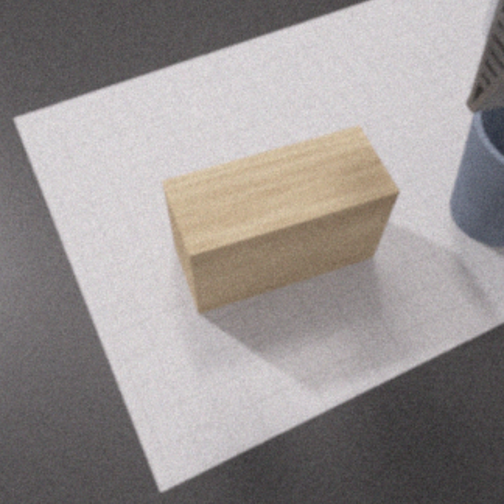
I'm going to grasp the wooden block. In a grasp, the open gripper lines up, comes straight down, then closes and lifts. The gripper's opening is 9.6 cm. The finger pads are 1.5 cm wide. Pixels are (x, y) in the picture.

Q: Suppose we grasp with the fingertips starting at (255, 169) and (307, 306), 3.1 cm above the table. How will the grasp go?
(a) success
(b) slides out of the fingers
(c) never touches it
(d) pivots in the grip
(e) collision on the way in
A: a
